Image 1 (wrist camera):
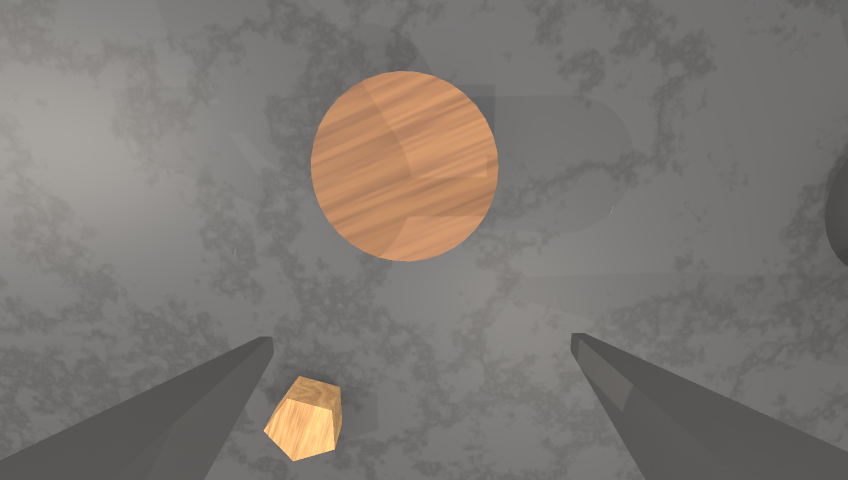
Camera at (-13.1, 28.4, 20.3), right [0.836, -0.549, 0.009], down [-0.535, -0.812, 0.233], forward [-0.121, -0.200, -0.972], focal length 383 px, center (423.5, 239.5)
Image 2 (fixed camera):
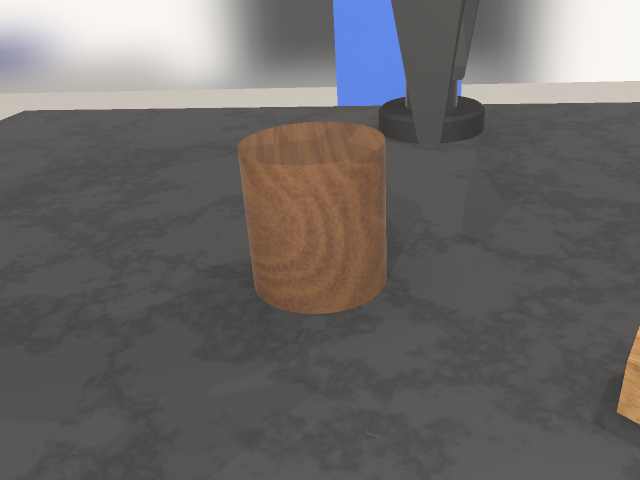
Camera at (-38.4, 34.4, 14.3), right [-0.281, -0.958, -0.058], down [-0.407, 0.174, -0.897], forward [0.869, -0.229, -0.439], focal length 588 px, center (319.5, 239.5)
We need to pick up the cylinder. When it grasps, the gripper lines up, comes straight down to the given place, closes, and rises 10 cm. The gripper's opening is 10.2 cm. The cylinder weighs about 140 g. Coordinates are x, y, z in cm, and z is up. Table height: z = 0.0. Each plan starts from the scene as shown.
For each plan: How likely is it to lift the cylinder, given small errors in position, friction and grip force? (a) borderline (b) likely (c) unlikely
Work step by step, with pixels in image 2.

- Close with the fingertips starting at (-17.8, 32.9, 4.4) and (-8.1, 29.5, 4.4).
Open fingertips: (222, 246) and (259, 161)
Their height above the table: 4.4 cm
Way in: clear.
The fingers overlap it by 2.5 cm from their tips.
They only catch its edge, so the first finger pushes it aside.
Answer: c

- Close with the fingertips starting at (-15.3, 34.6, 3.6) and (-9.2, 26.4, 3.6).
Open fingertips: (176, 246) and (321, 173)
Their height above the table: 3.6 cm
Way in: clear.
The fingers overlap it by 3.3 cm from their tips.
They meet a corner or a slope.
That's too steep for friction to hold.
Answer: c

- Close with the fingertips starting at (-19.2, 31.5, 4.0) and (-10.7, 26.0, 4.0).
Open fingertips: (264, 265) and (336, 172)
Their height above the table: 4.0 cm
Way in: clear.
The fingers overlap it by 2.9 cm from their tips.
Width at the pads: 6.4 cm
Once gripped, the pads press on it head-on.
Weight: about 140 g
Center of mass: (315, 213), 0.1 cm horizontally from the middle of where it's gripped
The pads can hold that.
Answer: b
